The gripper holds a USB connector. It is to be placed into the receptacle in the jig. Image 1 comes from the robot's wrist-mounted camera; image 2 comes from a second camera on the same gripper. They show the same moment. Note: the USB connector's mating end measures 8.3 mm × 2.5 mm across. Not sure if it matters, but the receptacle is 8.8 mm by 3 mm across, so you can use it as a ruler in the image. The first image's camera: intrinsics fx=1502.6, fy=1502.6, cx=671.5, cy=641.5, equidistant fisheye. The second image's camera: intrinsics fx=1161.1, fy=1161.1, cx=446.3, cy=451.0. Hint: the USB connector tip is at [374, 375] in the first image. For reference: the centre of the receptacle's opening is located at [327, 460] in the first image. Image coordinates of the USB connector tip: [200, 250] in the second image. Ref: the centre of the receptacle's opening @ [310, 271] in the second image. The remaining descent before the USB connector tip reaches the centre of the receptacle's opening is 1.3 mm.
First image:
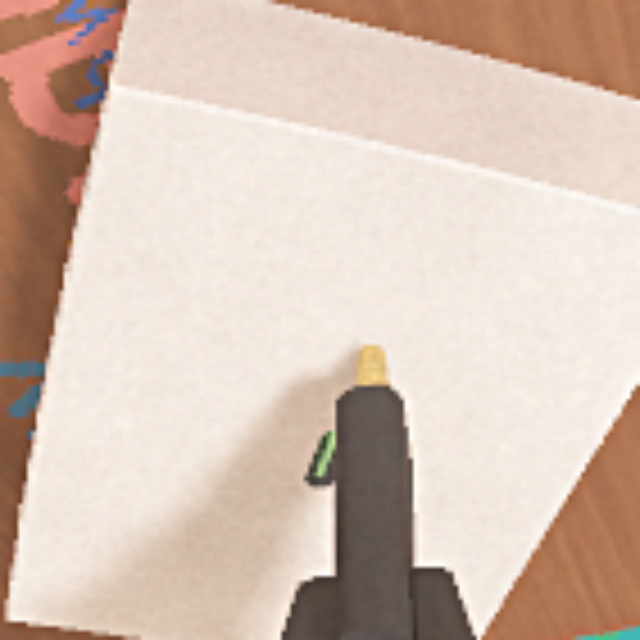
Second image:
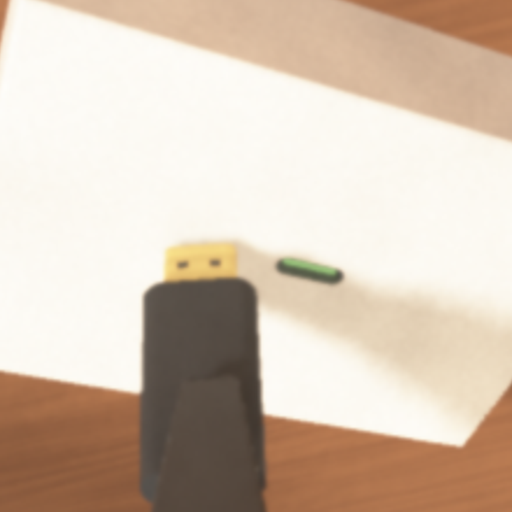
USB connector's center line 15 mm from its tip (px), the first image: [375, 500]
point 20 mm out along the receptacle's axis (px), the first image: [328, 628]
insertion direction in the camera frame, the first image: [-0.14, -0.83, 0.55]
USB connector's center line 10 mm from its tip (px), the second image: [201, 315]
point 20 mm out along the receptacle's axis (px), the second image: [324, 400]
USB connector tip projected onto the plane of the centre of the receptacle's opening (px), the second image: [199, 242]
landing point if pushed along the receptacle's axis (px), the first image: [374, 365]
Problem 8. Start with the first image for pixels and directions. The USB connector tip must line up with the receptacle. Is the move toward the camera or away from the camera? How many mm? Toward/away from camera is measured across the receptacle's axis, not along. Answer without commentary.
away, 13 mm
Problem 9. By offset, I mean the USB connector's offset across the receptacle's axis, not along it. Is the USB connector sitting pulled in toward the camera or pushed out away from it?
Pulled in toward the camera, 13 mm.
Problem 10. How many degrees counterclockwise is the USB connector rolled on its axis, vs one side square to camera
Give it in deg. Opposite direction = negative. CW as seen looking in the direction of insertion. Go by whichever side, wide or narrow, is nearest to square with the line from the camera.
6
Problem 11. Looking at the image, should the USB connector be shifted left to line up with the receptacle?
Yes
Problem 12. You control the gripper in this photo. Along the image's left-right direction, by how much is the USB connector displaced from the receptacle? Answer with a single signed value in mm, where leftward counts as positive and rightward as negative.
-5 mm
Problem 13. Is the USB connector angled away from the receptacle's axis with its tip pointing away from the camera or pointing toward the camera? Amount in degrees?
away, 1°
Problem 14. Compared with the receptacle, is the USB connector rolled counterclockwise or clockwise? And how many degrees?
counterclockwise, 23°
